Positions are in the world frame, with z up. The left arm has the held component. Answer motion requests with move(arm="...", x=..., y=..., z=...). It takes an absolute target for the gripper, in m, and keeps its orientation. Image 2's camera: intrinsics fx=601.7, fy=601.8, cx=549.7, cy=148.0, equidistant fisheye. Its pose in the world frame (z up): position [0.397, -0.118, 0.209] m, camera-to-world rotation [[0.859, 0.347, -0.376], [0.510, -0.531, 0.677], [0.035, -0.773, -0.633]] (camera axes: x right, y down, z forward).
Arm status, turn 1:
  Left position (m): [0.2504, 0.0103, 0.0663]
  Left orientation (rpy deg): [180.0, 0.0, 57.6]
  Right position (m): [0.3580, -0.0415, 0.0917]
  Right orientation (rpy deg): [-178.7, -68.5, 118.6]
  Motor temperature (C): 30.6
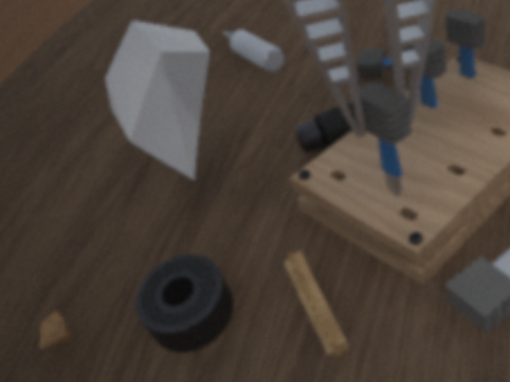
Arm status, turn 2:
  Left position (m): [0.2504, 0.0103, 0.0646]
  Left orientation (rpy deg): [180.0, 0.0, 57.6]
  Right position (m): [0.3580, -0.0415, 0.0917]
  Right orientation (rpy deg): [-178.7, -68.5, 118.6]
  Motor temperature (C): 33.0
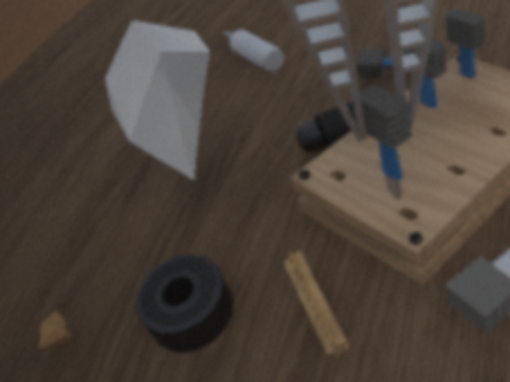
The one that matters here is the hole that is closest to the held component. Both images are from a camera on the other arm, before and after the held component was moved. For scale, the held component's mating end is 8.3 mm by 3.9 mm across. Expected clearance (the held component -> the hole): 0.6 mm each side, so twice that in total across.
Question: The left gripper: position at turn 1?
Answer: [0.2504, 0.0103, 0.0663]
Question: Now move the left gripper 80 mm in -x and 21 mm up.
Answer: move(arm="left", x=0.1704, y=0.0103, z=0.0856)
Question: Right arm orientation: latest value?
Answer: [-178.7, -68.5, 118.6]
